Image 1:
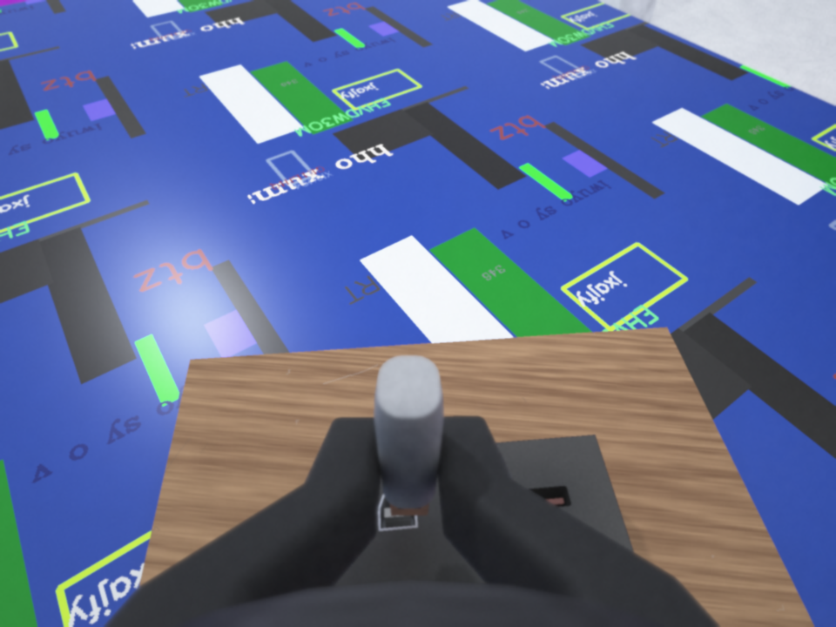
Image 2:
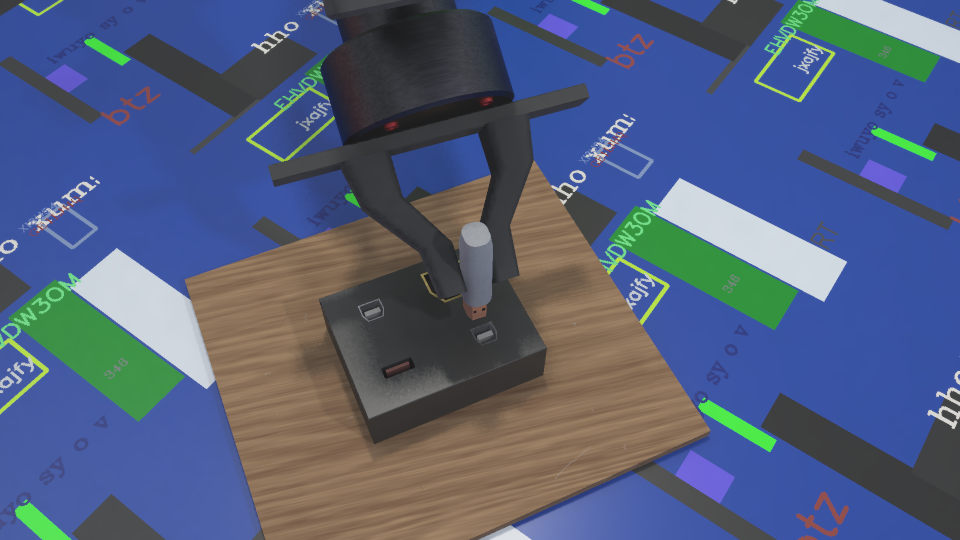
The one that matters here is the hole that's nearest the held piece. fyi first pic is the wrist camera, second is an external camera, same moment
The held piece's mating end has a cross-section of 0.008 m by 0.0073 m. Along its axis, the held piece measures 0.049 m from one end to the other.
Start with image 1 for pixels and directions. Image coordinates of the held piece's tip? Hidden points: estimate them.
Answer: (409,498)
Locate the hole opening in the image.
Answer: (397,510)
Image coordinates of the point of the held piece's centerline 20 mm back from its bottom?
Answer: (409,463)
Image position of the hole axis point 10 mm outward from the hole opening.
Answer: (396,497)
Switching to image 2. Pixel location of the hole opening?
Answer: (485,334)
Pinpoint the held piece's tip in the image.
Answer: (476,310)
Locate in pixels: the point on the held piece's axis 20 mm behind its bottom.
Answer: (476,282)
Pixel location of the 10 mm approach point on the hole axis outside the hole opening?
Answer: (485,320)
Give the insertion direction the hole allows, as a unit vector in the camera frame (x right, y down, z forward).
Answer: [0.00, 0.57, 0.82]
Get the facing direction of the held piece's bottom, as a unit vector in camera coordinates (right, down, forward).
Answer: [0.00, 0.57, 0.82]
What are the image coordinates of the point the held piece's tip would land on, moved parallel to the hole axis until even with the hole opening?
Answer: (476,331)
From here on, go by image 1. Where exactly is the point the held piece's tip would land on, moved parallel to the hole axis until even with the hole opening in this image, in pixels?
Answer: (409,520)
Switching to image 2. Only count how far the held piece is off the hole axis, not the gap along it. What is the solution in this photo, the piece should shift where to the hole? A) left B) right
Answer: B
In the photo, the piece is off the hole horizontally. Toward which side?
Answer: The left side
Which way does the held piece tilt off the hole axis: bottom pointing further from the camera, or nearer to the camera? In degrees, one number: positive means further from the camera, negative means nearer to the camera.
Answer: 0
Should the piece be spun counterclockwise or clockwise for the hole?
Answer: Counterclockwise
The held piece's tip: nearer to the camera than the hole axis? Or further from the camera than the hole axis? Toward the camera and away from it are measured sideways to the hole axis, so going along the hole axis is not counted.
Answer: further
